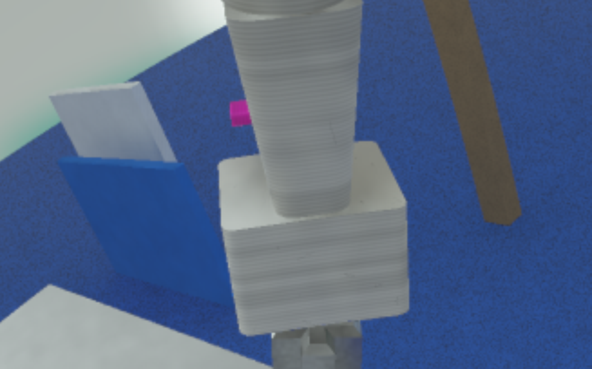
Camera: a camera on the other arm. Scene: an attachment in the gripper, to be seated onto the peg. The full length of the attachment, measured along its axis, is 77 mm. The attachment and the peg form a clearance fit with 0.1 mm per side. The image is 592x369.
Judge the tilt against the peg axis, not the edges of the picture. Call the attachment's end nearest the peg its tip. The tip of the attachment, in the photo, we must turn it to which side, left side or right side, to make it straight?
left
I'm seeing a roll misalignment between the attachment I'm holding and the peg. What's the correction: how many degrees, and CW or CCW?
4° CW
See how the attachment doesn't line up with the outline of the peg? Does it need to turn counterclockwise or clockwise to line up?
clockwise
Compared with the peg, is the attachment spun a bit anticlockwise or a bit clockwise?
anticlockwise
